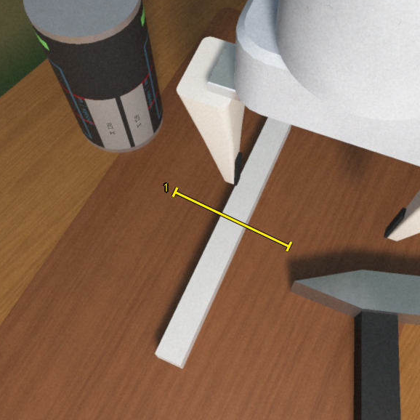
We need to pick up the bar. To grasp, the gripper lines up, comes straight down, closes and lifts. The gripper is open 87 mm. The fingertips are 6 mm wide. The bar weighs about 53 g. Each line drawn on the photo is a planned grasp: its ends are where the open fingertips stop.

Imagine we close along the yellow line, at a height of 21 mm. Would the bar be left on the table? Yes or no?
Yes
